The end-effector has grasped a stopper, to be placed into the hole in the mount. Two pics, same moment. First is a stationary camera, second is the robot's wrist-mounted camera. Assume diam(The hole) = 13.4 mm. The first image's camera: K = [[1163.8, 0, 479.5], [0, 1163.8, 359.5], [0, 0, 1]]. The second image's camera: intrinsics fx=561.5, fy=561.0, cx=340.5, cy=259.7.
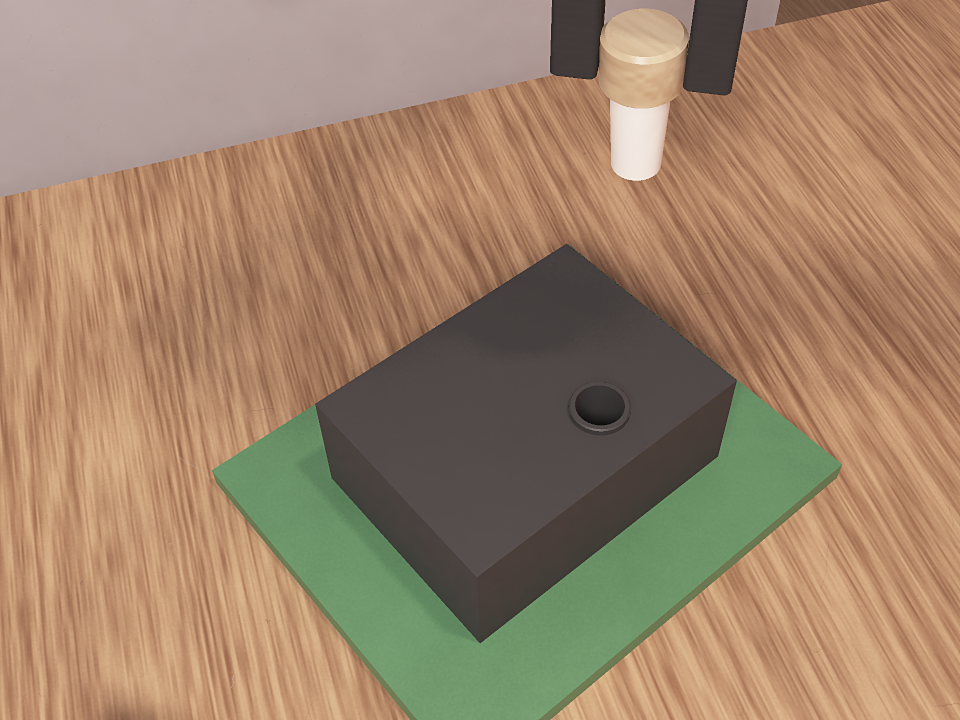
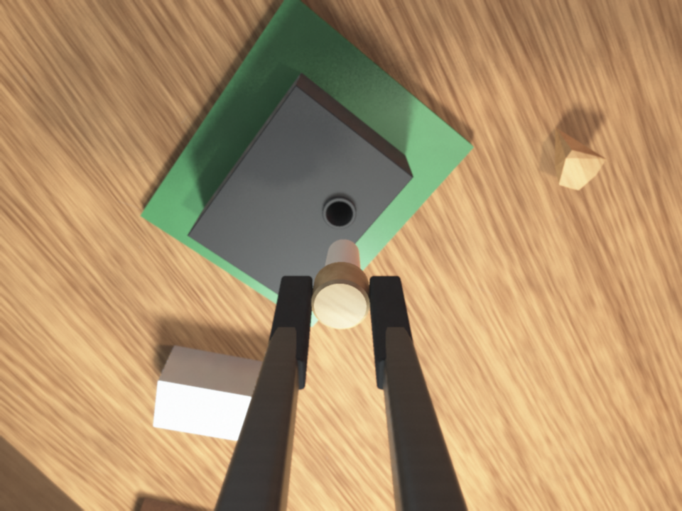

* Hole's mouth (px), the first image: (599, 405)
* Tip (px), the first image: (636, 163)
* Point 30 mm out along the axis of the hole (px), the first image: (606, 333)
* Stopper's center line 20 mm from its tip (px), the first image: (640, 92)
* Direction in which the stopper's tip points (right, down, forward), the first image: [0.06, 0.61, 0.79]
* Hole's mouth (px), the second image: (339, 213)
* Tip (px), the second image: (343, 253)
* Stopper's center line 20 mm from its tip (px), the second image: (341, 281)
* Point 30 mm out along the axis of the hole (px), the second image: (339, 239)
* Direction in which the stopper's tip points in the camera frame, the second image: [0.03, -0.46, 0.89]
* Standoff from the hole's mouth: 74 mm
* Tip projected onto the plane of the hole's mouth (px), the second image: (342, 186)
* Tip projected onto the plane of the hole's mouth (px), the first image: (613, 365)

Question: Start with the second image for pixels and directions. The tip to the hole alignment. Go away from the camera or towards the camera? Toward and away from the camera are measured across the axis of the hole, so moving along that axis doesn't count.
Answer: Away

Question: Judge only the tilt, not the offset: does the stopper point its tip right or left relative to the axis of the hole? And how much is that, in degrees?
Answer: Right, 2°

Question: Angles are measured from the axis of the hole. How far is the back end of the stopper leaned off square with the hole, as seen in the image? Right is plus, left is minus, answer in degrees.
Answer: -2°

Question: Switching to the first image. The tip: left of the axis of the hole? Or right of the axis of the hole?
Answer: Right

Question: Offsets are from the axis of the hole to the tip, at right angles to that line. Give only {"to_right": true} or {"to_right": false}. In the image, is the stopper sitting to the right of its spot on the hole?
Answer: {"to_right": true}
